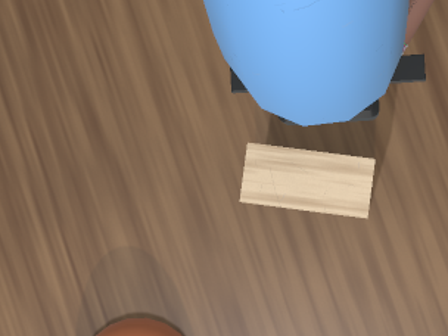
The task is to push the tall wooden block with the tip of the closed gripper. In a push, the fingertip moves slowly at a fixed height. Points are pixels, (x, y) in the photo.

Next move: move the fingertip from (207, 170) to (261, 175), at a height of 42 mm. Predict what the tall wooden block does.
It slides along with almost no turn.
